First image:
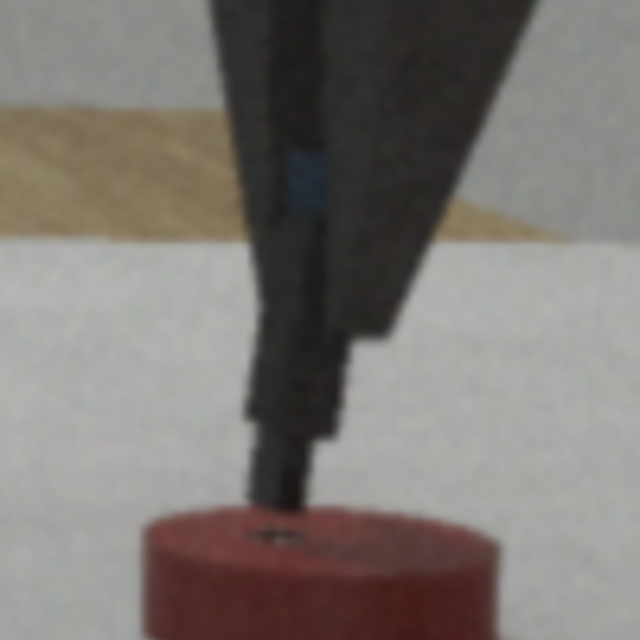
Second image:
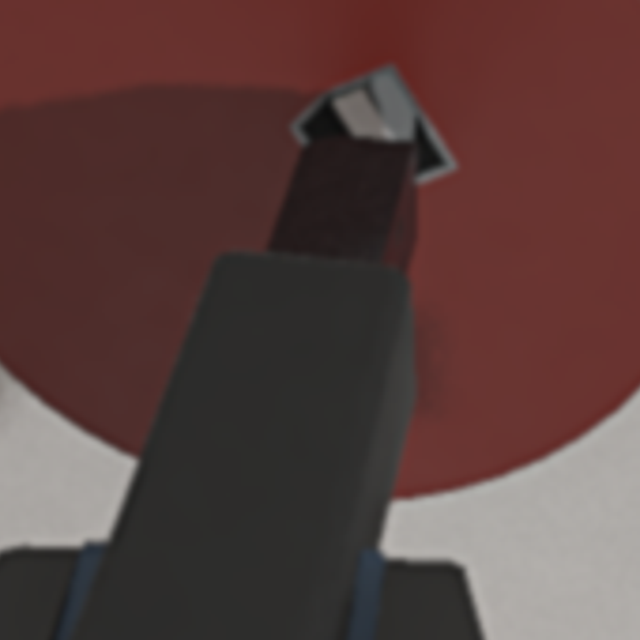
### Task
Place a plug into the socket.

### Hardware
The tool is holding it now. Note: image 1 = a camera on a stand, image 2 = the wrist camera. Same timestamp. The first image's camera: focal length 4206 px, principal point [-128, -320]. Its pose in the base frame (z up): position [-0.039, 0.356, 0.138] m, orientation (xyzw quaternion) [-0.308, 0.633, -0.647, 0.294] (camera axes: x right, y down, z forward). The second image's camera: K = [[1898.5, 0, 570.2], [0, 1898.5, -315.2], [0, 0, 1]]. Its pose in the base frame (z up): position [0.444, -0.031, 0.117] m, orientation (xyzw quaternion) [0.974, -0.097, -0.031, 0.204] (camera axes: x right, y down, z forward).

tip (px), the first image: [277, 508]
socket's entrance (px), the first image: [277, 535]
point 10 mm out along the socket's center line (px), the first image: [279, 470]
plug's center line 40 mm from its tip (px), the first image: [317, 249]
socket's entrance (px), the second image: [369, 139]
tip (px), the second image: [361, 180]
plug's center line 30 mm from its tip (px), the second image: [234, 601]
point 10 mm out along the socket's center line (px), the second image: [350, 240]
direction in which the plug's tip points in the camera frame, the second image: [0.12, -0.48, 0.87]
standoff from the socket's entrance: 4 mm
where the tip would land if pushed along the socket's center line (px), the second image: [369, 138]
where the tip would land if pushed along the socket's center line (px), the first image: [277, 535]

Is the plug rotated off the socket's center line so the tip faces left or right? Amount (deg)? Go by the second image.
right, 4°

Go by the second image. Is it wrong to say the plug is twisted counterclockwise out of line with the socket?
Yes

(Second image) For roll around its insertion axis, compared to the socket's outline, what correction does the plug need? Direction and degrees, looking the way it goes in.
Counterclockwise 28°

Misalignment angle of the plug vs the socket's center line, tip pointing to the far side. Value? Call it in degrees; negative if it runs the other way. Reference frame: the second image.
-6

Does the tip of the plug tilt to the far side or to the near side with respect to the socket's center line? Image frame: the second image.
near side
